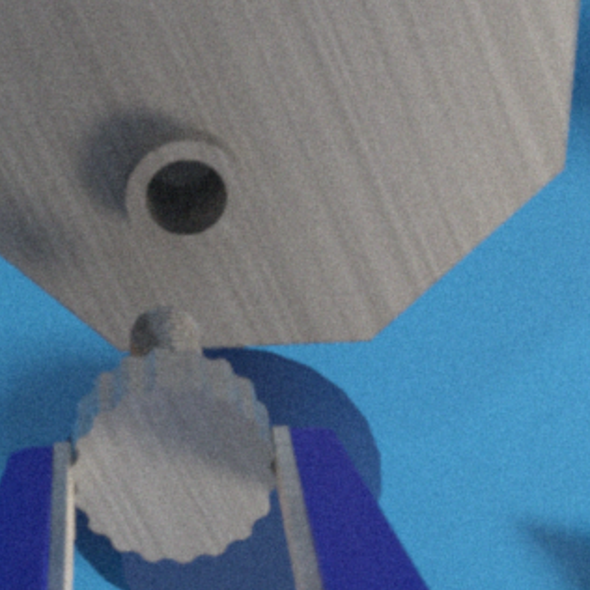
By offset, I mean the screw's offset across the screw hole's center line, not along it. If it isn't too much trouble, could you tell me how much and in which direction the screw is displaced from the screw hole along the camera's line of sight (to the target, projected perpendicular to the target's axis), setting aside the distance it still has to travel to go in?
17 mm away from the camera
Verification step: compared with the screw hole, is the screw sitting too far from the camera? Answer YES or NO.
YES
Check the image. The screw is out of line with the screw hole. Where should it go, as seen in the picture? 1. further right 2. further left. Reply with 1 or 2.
1
